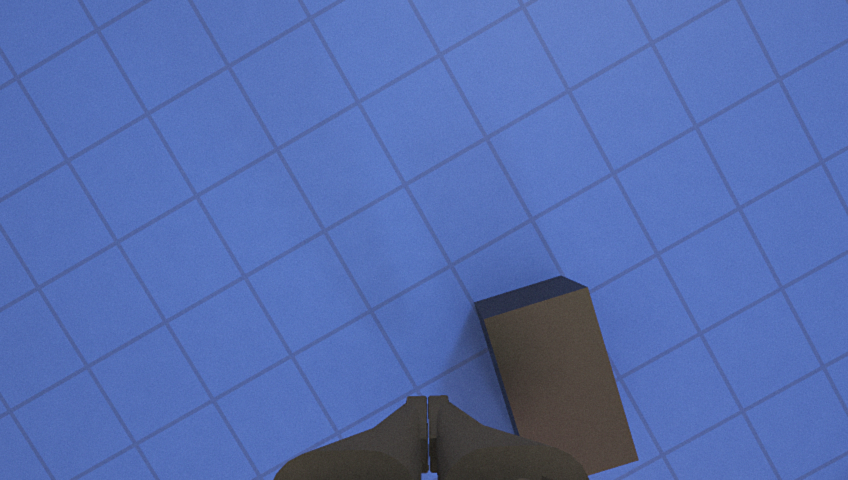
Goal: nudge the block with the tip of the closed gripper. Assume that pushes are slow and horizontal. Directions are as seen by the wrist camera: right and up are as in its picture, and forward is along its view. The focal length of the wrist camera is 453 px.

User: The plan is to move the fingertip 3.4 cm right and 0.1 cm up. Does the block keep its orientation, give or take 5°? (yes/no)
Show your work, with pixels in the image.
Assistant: The push goes from [427, 410] to [531, 406].
In the image, it goes mostly right.
The center of mass is at [549, 375].
The push's line passes below the center of mass.
Pushing right, below the center of mass, turns it counterclockwise.
Answer: no
